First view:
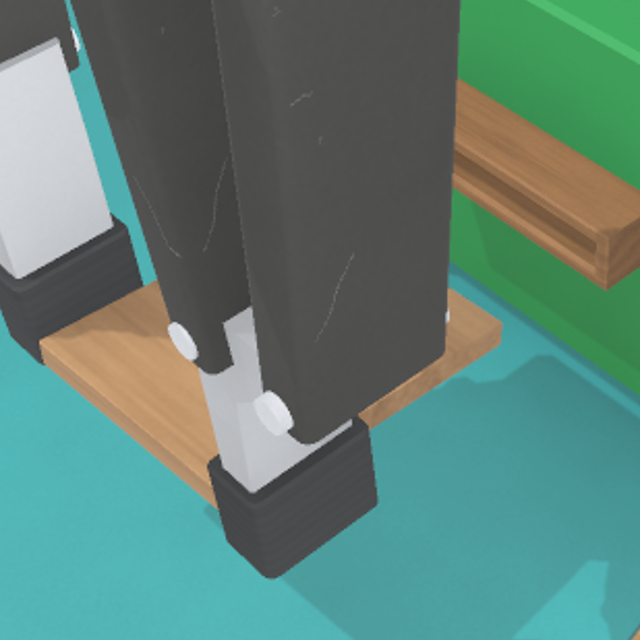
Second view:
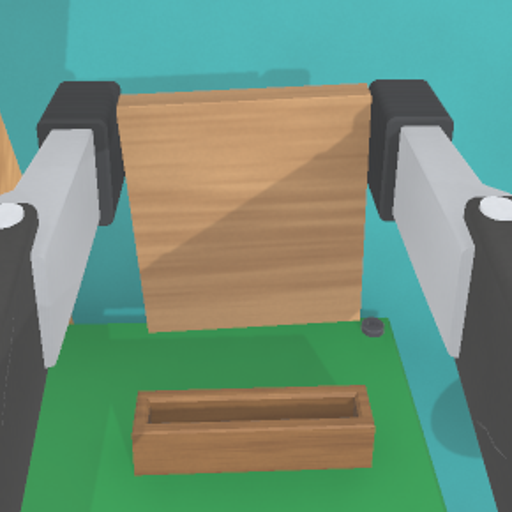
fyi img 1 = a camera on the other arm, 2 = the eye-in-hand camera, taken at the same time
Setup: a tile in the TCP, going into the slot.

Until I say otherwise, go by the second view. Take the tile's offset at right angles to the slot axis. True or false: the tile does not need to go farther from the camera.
True
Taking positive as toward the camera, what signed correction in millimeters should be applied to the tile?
+3.7 mm
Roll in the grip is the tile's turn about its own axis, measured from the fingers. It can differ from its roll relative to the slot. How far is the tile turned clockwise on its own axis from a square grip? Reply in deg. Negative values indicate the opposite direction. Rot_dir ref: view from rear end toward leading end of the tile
0
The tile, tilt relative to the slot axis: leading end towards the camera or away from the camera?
away
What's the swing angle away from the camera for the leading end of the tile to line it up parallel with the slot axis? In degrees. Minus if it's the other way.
-6
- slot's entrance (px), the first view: [495, 192]
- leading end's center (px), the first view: [404, 268]
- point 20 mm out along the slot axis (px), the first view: [403, 251]
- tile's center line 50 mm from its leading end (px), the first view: [146, 418]
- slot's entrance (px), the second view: [253, 407]
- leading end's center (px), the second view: [254, 318]
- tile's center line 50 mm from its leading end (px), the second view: [244, 108]
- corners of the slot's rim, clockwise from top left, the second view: [150, 400], [354, 394], [358, 414], [147, 421]
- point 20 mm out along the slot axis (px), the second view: [254, 331]
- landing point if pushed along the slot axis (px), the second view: [253, 393]
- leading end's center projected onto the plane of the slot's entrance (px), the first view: [495, 209]
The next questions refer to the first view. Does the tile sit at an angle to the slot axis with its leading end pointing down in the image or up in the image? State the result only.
down
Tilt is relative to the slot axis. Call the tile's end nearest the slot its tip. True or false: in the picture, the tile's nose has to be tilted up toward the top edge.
True
